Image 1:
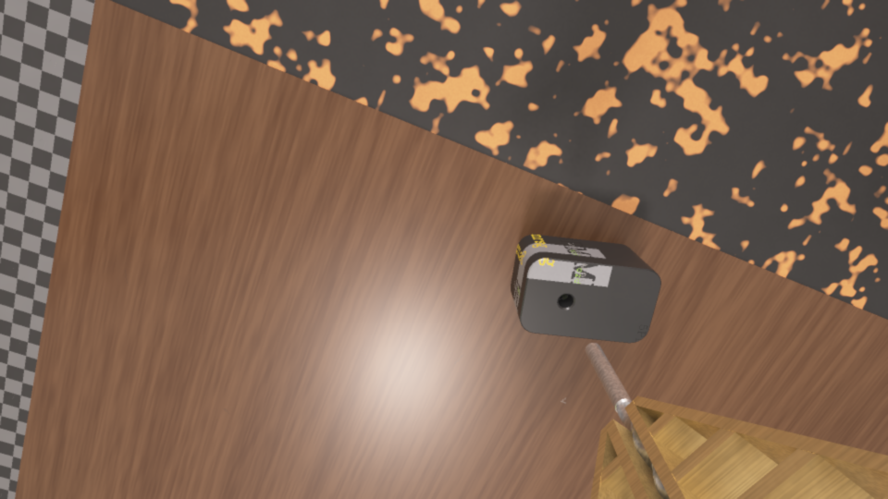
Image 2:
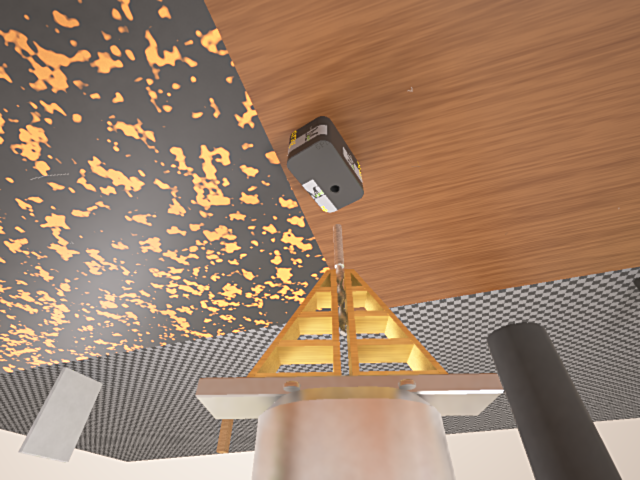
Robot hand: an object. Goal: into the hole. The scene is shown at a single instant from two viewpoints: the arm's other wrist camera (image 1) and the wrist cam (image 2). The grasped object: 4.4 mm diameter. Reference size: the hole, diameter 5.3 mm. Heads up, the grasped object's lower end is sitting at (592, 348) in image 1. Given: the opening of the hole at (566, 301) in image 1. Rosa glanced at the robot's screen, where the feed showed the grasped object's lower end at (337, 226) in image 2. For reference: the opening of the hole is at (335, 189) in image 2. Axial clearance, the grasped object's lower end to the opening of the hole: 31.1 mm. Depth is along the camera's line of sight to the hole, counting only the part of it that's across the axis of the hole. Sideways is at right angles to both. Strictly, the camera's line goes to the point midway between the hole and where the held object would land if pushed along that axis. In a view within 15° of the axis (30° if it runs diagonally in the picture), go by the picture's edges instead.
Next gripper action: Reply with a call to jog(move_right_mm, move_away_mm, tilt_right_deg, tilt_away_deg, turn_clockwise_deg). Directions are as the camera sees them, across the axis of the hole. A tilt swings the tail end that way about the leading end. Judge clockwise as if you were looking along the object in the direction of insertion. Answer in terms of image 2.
jog(0.0, 0.4, 0, 0, 0)
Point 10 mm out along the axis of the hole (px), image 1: (573, 314)
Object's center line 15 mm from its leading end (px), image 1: (608, 378)
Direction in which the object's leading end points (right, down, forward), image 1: [0.00, -0.32, 0.95]
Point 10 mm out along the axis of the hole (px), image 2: (335, 200)
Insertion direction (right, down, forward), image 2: [-0.01, -0.73, 0.69]
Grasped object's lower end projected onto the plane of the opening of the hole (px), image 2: (335, 188)
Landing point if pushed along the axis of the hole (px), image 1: (567, 302)
